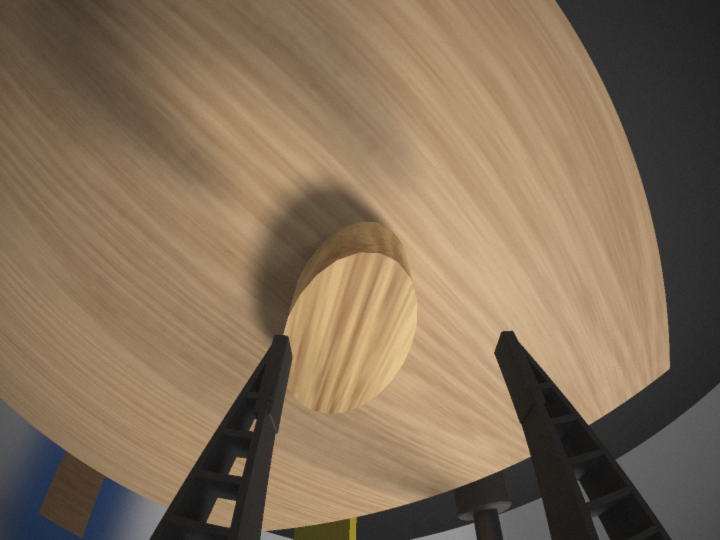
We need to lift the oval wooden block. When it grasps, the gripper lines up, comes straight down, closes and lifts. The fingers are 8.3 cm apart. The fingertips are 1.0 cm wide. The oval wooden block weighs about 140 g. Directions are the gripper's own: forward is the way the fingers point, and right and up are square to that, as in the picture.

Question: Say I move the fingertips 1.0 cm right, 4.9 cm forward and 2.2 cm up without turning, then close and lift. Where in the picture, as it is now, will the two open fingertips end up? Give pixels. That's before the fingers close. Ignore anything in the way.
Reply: (322, 237) and (492, 238)

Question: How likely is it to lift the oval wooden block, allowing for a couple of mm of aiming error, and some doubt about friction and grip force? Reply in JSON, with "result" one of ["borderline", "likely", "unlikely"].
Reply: {"result": "unlikely"}
